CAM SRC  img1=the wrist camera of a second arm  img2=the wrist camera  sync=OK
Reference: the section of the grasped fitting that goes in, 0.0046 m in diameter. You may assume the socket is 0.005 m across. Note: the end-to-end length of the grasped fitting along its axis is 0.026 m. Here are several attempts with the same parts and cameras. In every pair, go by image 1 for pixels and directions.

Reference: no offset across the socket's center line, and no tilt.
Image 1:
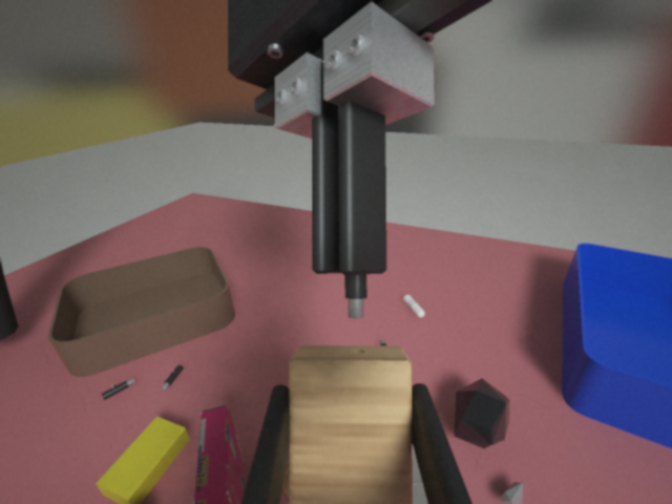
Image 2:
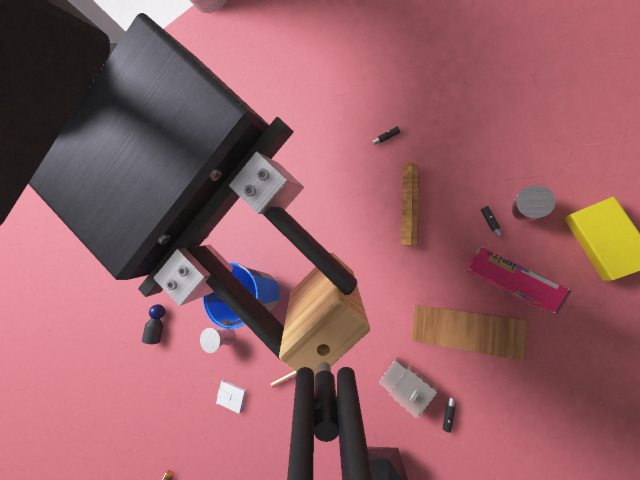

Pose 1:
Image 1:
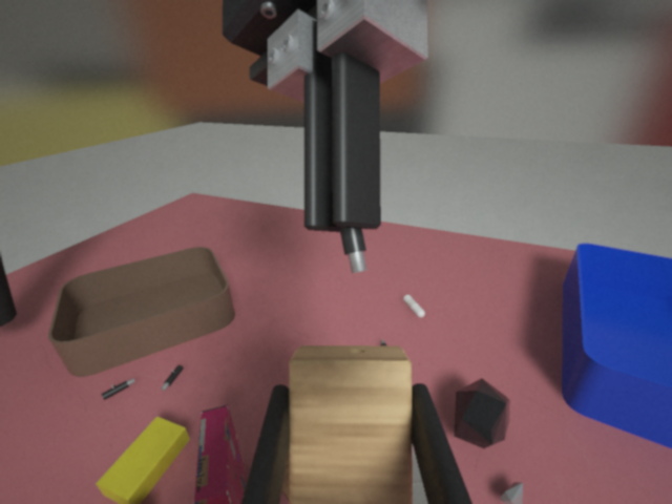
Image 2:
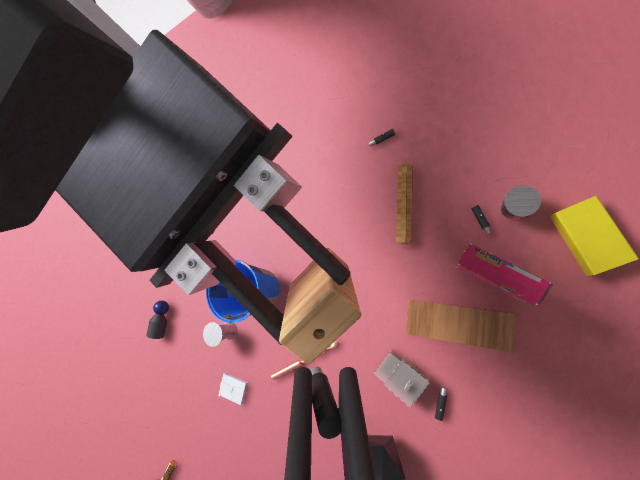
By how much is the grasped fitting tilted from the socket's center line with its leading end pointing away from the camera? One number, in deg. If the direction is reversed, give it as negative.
-2
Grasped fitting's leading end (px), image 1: (359, 271)
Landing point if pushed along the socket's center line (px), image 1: (359, 352)
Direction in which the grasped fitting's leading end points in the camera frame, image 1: [0.19, 0.98, -0.07]

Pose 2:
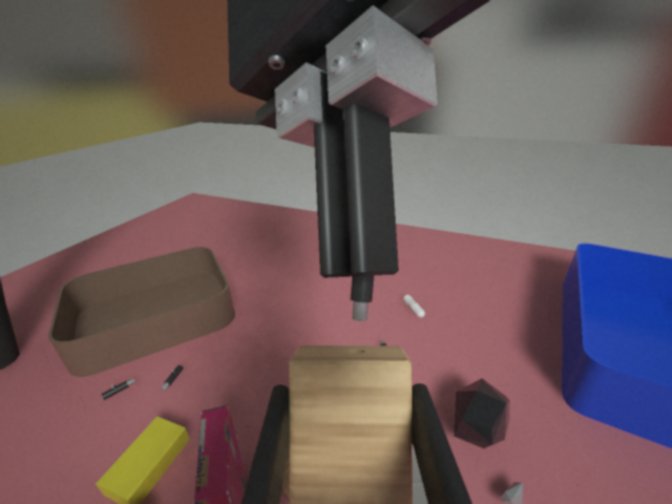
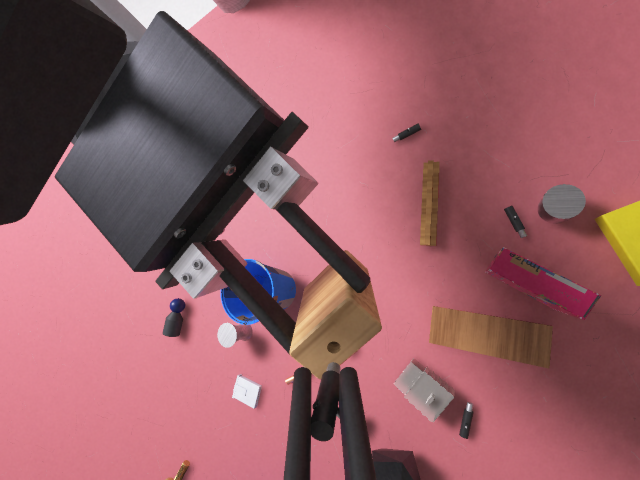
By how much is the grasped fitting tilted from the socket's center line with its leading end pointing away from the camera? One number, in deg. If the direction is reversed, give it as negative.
5
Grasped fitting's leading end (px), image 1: (359, 319)
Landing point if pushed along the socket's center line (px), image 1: (359, 350)
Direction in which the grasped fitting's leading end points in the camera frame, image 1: [-0.08, 1.00, 0.06]

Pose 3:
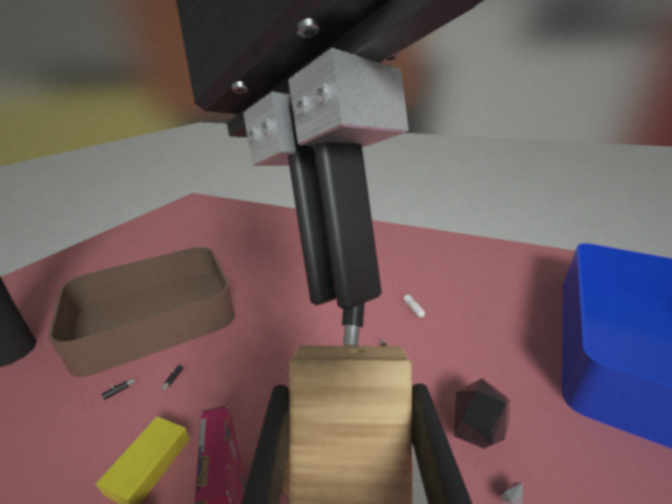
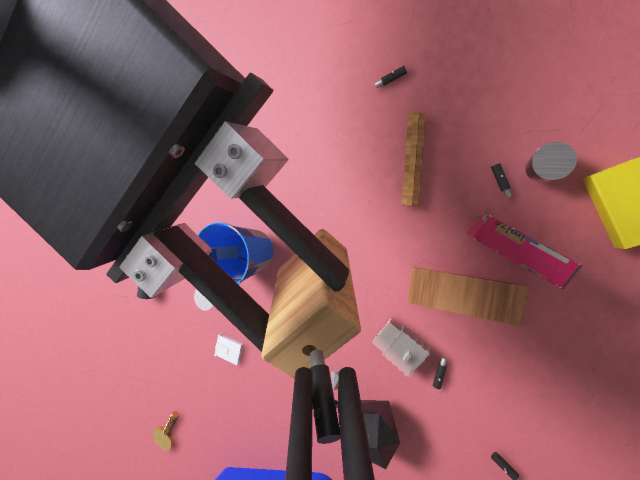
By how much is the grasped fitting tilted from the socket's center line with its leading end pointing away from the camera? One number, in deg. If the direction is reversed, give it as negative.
-16
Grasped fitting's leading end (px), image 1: (350, 345)
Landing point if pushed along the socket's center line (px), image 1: (350, 349)
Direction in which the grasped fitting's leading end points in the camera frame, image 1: [-0.10, 0.95, -0.30]
